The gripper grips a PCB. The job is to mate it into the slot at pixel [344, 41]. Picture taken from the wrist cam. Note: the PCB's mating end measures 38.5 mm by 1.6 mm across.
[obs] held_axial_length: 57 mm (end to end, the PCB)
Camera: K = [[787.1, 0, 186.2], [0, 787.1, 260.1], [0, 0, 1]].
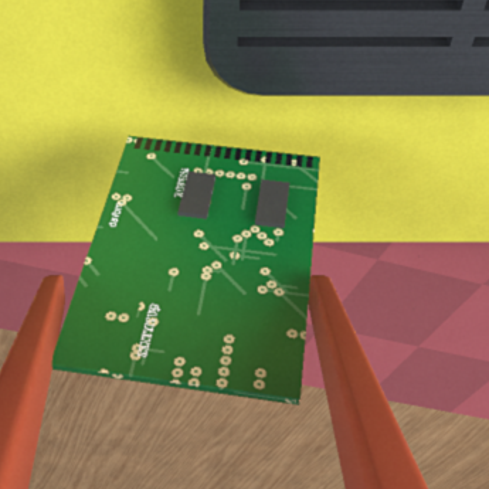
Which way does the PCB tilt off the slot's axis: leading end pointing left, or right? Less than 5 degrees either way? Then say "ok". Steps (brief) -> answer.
Leading end at (223, 148)
50 mm back along its center line: (180, 348)
If it were straight, that would be at (232, 361)
The difference has a component of 48.0 px left
At about 6.27 px/mm, that's 48.0 / 6.27 = 7.7 mm
Its tail end leans asin(7.7 / 50) = 9° that way, so its leading end points right
Answer: Right
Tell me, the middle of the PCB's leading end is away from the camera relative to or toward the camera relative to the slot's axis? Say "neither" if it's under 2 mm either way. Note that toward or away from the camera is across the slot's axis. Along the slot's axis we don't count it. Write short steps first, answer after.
Leading end at (223, 148), slot at (344, 41)
Gap along the axis ≈ 5.1 mm
Pushed straight in, it lands at (222, 131)
Its miss has a component of 70.4 px away from the camera
Scale that way ≈ 4.12 px/mm
Offset = 70.4 / 4.12 = 17.1 mm
Answer: Away
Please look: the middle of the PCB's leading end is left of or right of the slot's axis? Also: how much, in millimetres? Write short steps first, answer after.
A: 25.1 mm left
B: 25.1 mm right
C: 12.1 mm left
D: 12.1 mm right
Leading end at (223, 148), slot at (344, 41)
Gap along the axis ≈ 5.1 mm
Pushed straight in, it lands at (222, 131)
Its miss has a component of 131.4 px left
Scale that way ≈ 5.23 px/mm
Offset = 131.4 / 5.23 = 25.1 mm
Answer: A
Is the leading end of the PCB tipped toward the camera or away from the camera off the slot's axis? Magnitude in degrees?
Away, 5 degrees
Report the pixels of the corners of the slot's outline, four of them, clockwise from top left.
(237, 36), (452, 36), (449, 47), (237, 47)
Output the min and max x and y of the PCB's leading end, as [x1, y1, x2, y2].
[129, 134, 320, 162]
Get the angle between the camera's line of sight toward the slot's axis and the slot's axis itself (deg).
36 degrees
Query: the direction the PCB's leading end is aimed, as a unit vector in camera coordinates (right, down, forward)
[0.17, -0.73, 0.67]
